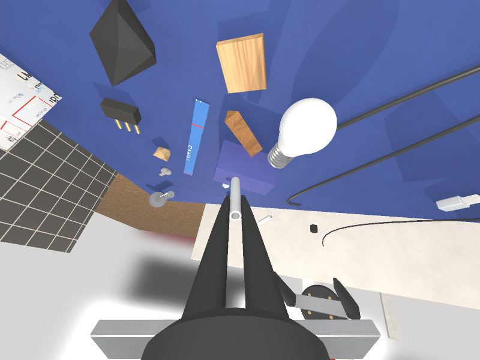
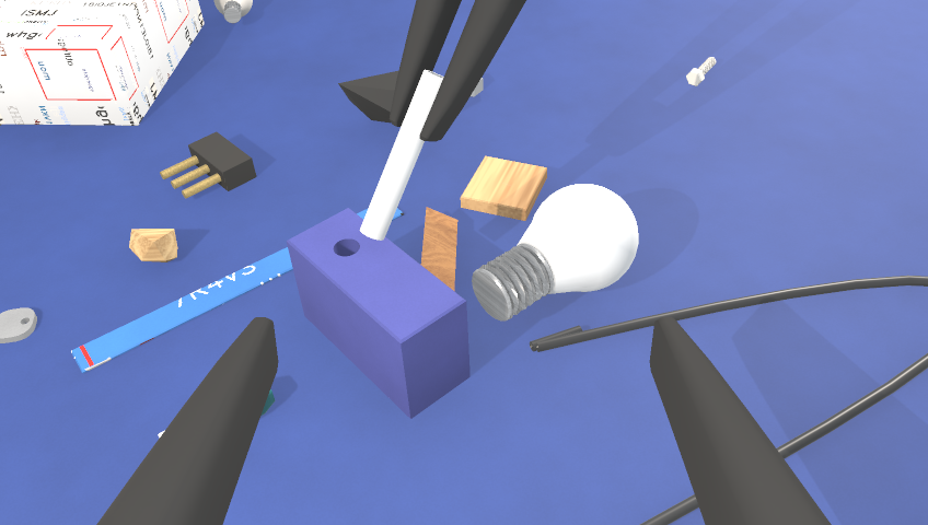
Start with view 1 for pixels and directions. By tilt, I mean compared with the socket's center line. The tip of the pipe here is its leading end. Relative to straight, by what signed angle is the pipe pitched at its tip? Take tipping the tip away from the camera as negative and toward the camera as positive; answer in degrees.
-35°

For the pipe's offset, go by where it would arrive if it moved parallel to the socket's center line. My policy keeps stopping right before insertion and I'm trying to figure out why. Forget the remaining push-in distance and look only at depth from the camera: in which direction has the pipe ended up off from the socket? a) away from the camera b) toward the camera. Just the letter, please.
b

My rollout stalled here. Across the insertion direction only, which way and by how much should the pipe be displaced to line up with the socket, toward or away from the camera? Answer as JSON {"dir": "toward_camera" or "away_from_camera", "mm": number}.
{"dir": "away_from_camera", "mm": 8.5}

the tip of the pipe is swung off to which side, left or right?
left

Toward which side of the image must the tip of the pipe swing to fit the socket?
Right

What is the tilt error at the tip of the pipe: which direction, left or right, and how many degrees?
Left, 4°

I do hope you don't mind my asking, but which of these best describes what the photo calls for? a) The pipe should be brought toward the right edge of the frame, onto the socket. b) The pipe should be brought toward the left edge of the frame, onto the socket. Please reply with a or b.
b
